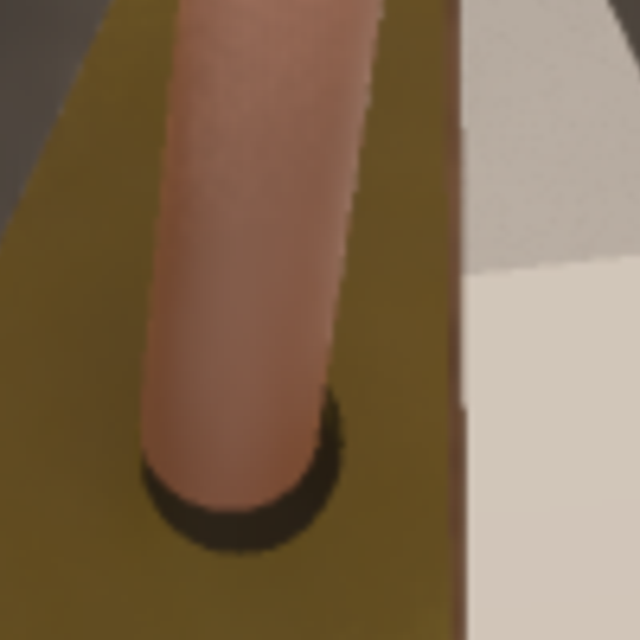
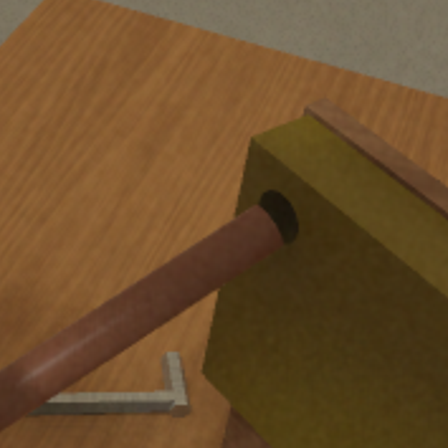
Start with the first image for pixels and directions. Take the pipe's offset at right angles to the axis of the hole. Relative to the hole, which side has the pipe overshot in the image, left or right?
Left

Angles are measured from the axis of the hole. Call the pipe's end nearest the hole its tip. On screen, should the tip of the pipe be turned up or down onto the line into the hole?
up

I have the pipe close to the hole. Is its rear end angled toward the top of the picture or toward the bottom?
Top

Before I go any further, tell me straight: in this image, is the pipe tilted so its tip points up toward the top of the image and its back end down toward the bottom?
No

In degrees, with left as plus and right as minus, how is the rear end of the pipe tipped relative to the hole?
-5°

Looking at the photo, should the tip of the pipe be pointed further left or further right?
It should be pointed further right.
